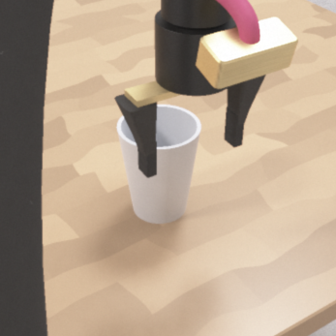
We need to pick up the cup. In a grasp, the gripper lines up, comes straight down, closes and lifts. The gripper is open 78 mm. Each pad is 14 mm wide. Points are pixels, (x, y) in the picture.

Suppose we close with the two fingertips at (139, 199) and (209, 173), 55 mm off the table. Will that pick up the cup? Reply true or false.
false
